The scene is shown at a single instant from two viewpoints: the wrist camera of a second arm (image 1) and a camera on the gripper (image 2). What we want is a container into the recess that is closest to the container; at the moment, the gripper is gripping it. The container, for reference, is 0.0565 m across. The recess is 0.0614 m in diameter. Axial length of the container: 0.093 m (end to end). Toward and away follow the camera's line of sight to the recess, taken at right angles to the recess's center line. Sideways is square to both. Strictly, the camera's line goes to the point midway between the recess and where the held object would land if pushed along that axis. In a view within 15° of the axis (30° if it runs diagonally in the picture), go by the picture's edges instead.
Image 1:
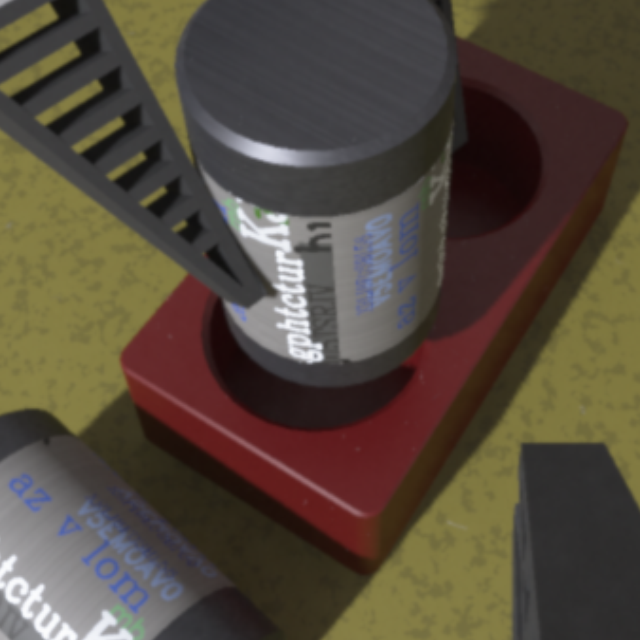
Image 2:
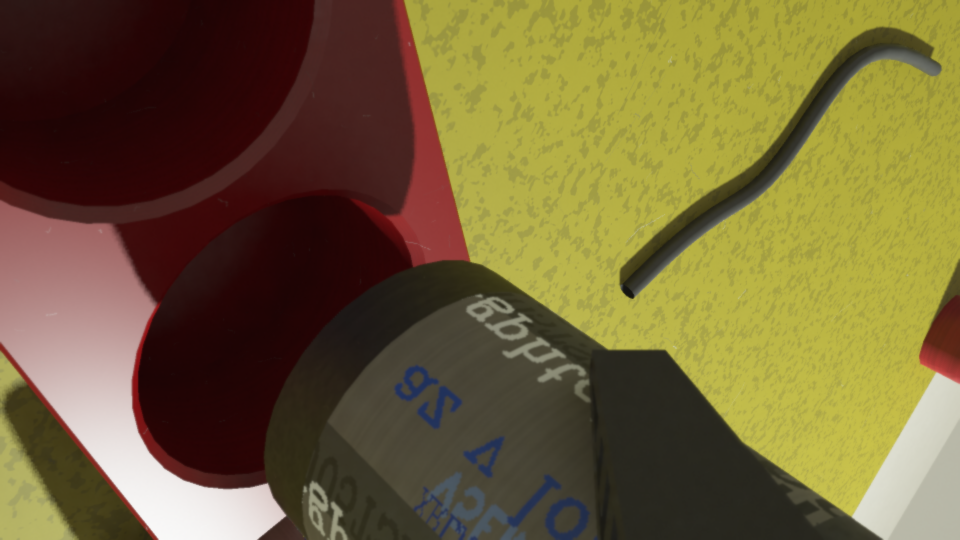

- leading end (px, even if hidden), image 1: (333, 292)
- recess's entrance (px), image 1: (318, 323)
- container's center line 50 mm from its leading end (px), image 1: (324, 177)
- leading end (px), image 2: (398, 394)
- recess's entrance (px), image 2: (296, 345)
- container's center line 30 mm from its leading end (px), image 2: (508, 493)
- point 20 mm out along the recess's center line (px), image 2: (355, 398)
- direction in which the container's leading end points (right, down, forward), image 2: [-0.64, -0.45, 0.62]
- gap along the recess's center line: 24 mm
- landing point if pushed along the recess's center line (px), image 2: (324, 331)
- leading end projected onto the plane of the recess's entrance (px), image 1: (334, 337)
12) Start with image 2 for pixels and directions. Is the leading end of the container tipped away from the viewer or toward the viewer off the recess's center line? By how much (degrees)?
0°
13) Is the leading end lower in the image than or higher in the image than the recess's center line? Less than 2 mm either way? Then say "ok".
higher
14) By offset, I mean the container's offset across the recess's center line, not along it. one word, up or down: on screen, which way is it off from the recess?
up
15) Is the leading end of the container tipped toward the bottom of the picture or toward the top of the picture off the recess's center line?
up
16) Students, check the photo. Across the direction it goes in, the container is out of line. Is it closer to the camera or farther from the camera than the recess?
Farther
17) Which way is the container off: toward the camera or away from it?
Away from the camera, 3 mm.
